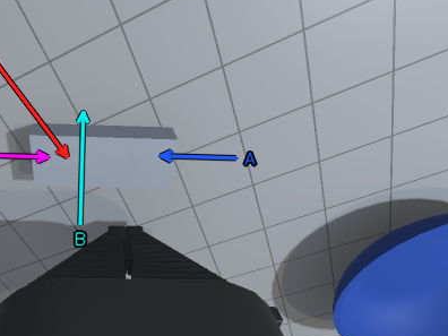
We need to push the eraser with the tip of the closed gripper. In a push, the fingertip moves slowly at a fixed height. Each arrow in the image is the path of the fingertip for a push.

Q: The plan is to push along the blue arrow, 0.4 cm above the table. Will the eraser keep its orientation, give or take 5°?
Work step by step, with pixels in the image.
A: The push goes from (235, 158) to (161, 155).
In the image, it goes mostly left.
The center of mass is at (103, 156).
The push's line passes through the center of mass.
Pushing left, through the center of mass, slides it with almost no turn.
Answer: Yes.
